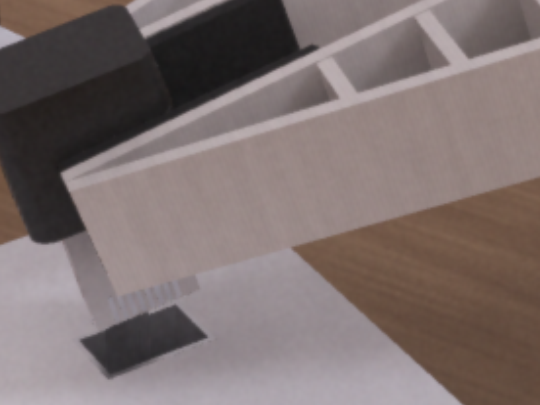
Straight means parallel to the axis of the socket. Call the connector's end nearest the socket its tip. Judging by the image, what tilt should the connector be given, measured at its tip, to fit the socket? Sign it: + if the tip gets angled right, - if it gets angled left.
-13.5°

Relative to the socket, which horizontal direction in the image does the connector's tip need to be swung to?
Left

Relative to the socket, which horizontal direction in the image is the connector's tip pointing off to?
Right

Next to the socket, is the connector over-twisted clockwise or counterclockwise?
clockwise

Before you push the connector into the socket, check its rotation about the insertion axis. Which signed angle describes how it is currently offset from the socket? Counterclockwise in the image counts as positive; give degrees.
-13.4°

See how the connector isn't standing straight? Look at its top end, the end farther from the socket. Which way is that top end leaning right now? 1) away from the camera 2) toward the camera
2

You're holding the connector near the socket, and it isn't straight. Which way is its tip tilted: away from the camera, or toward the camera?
away

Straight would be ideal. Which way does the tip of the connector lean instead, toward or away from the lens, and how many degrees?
Away from the lens, 5.0°
